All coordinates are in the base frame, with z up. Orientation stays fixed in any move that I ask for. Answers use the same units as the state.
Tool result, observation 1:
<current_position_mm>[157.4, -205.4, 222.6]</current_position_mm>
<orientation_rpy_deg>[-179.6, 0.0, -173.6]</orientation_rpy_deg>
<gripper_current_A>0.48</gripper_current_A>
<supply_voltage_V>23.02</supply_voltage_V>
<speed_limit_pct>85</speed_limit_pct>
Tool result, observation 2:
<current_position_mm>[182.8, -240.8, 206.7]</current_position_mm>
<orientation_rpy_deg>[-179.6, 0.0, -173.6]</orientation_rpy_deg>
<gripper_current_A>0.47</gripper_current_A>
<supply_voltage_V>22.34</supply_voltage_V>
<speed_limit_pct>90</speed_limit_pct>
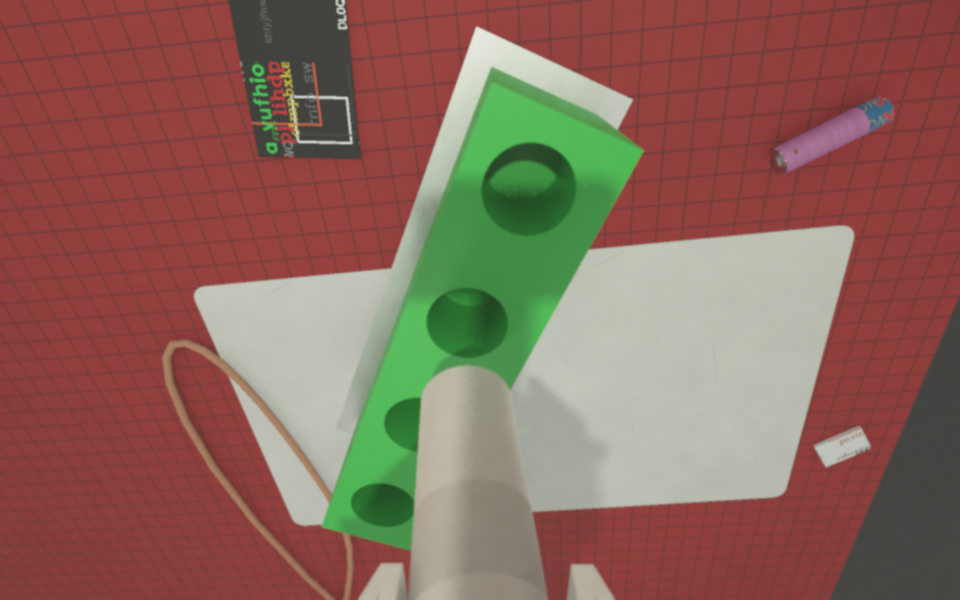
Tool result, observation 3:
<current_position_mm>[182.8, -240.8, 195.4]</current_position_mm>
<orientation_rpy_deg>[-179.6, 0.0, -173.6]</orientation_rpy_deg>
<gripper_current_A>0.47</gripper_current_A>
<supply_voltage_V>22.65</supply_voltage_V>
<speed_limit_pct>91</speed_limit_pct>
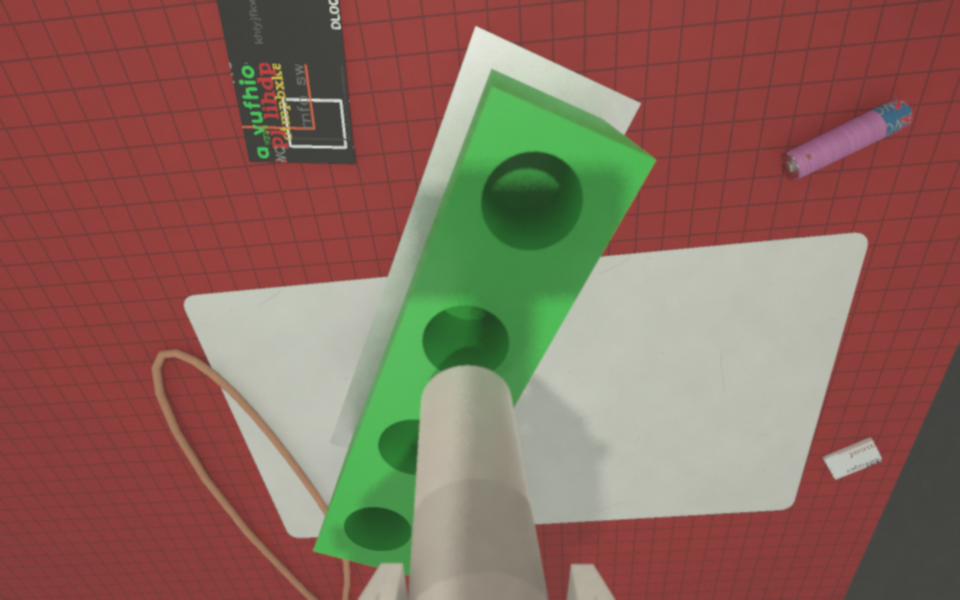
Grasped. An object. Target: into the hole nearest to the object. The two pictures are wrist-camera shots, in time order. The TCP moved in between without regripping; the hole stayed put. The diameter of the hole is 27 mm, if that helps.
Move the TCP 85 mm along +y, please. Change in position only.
[0.0, 85.0, 0.0]
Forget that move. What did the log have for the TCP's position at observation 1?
[157.4, -205.4, 222.6]
